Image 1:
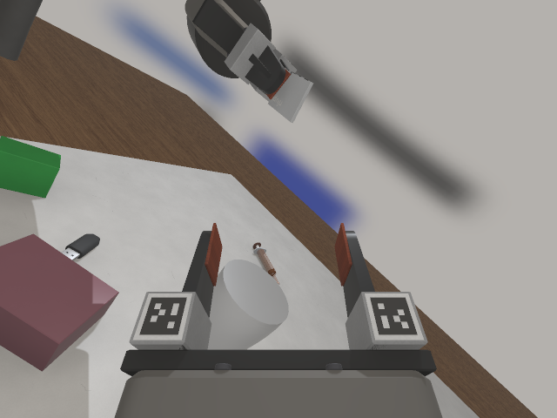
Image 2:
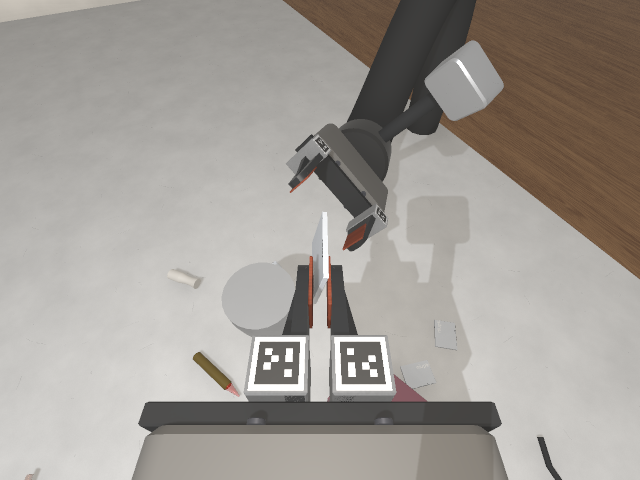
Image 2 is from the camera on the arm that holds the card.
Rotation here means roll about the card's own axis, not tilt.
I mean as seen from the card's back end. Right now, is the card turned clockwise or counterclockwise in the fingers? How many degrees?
Clockwise, 12°
